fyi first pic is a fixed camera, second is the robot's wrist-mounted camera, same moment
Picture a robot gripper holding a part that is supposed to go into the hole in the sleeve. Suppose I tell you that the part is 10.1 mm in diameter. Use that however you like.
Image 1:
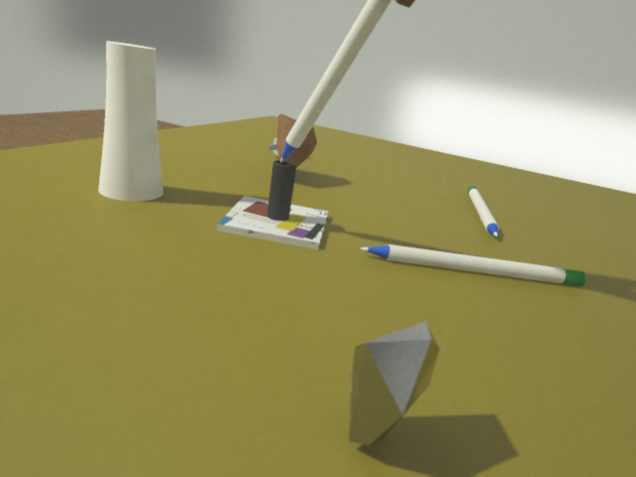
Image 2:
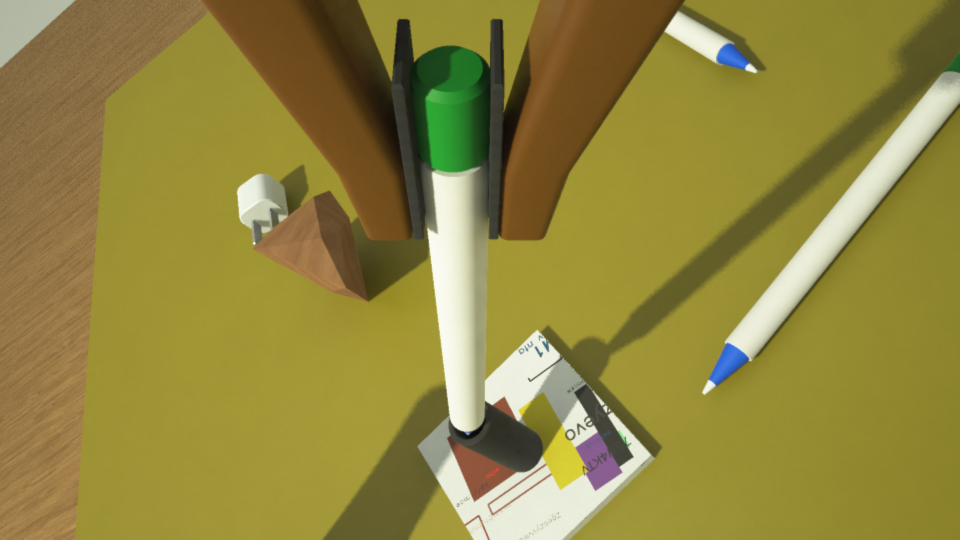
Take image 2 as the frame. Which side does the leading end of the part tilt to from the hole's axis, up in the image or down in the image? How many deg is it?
15° down
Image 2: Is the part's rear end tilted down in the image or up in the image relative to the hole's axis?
Up
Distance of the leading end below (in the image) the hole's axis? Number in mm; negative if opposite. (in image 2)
3.5
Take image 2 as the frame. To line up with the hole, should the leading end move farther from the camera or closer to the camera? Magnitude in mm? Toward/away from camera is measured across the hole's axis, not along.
2.2 mm farther
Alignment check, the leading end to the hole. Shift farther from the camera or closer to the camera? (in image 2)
Farther
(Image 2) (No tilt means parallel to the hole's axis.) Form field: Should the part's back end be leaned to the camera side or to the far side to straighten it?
The back end should be leaned 25° to the far side.
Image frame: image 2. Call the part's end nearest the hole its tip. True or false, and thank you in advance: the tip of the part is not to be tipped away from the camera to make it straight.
True
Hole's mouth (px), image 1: (285, 163)
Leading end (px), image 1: (280, 162)
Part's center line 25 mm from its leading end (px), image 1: (298, 133)
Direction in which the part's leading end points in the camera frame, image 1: [-0.49, 0.62, 0.61]
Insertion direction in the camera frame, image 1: [-0.16, 0.92, 0.37]
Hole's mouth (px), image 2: (469, 420)
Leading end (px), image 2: (468, 432)
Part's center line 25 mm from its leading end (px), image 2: (466, 406)
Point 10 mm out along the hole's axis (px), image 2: (452, 411)
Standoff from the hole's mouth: 0.4 mm
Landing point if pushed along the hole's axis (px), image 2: (468, 433)
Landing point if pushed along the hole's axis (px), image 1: (280, 163)
